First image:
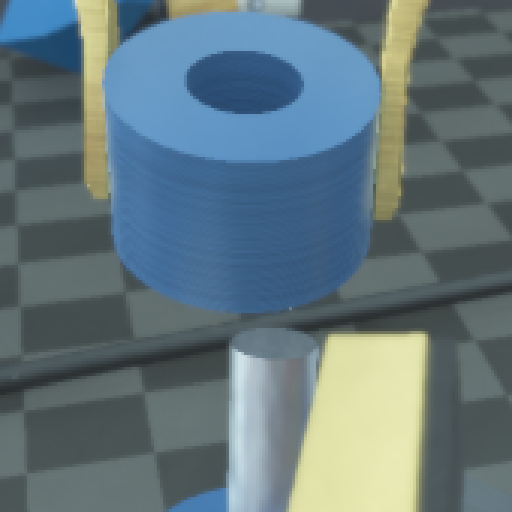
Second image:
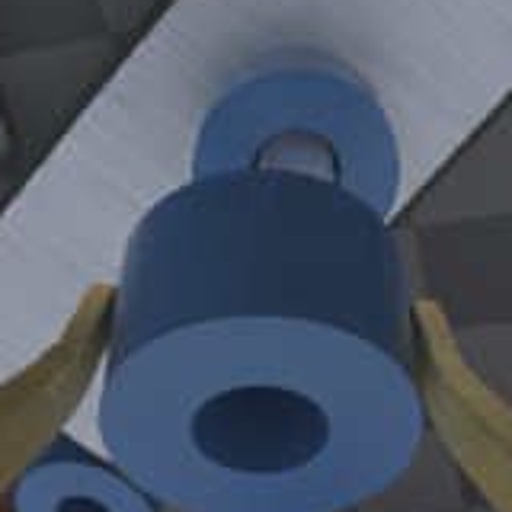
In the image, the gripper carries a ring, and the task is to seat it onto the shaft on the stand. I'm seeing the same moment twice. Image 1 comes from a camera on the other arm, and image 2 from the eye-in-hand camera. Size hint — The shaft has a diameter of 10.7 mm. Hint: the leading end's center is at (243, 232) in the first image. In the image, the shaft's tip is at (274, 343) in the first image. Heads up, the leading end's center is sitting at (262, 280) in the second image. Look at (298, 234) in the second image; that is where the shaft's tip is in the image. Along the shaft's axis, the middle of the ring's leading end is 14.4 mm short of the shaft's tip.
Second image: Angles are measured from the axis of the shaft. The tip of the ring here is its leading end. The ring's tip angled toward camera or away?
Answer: toward
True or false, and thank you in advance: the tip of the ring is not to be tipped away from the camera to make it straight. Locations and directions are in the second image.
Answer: False
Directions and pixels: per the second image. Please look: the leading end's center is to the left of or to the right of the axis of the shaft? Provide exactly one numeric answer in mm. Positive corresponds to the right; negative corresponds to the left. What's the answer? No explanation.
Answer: -4
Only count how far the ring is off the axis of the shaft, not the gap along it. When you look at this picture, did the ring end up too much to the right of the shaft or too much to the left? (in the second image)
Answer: left
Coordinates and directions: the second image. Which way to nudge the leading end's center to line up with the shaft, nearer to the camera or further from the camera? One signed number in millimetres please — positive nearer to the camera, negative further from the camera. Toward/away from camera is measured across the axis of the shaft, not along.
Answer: 0
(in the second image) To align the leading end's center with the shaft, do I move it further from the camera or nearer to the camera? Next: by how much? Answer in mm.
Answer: 0 mm
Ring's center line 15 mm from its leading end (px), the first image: (244, 128)
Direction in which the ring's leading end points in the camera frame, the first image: [-0.13, 0.73, 0.67]
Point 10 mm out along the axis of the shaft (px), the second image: (299, 264)
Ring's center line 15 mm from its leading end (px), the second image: (260, 383)
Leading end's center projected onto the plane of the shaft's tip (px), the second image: (264, 236)
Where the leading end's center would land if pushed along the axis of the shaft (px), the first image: (241, 342)
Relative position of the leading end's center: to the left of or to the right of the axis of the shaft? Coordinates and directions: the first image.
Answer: Left
